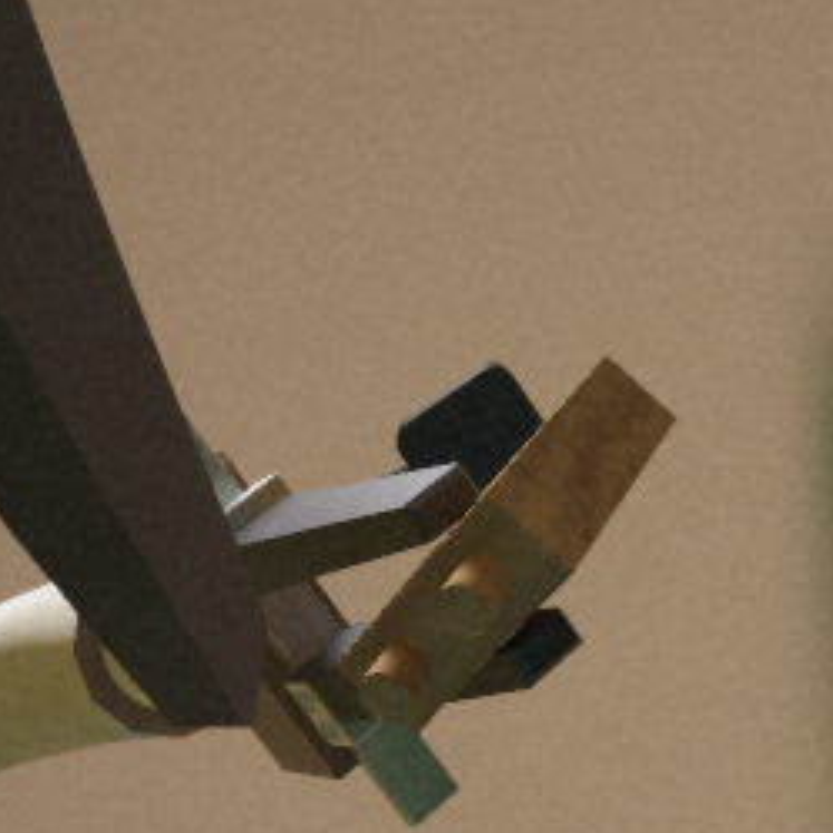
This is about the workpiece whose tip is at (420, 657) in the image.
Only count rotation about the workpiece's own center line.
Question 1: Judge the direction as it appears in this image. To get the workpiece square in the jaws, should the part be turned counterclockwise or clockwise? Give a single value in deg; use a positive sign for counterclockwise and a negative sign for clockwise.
-16

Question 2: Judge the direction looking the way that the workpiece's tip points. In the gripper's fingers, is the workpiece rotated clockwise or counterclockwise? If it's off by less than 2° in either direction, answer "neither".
clockwise

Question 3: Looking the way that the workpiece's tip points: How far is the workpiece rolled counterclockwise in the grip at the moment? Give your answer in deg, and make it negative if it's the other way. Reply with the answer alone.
-16
